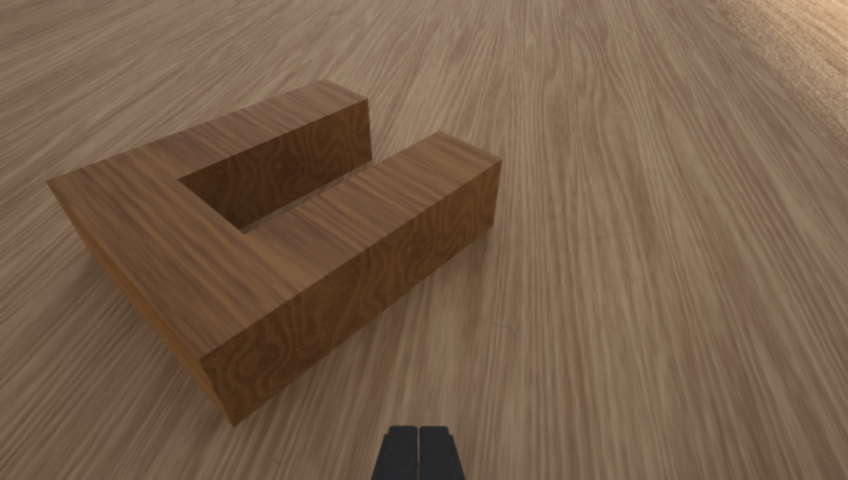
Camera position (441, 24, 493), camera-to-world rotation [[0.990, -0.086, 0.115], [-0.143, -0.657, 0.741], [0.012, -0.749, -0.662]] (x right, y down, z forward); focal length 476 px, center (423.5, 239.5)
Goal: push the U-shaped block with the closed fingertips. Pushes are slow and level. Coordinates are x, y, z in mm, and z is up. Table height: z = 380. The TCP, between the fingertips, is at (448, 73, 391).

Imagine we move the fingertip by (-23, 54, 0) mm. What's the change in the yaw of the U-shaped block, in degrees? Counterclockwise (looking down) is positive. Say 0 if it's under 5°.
0

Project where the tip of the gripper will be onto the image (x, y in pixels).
(316, 277)

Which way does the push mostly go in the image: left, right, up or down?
up

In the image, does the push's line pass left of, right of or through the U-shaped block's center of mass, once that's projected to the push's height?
Through it
